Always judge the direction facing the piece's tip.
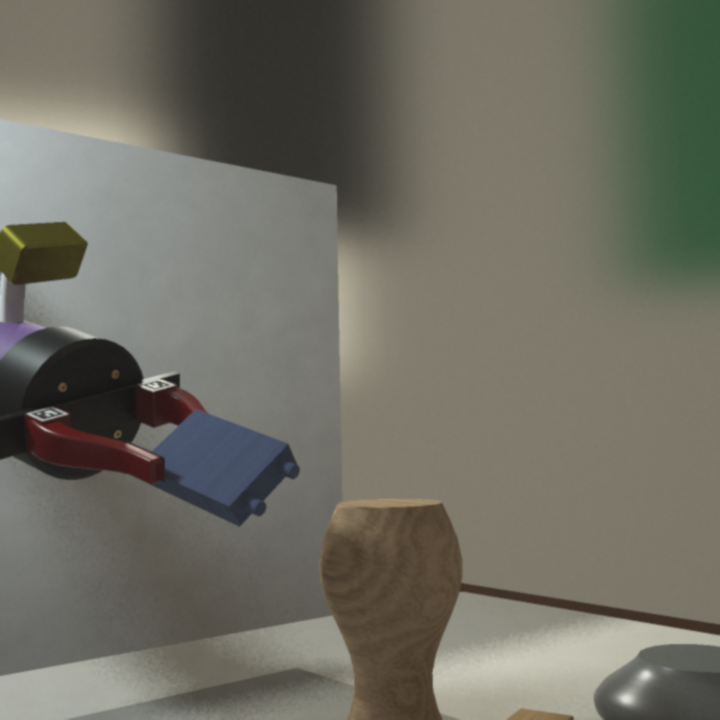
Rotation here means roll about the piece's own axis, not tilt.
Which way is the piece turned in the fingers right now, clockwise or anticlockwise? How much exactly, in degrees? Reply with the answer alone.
Anticlockwise, 28 deg
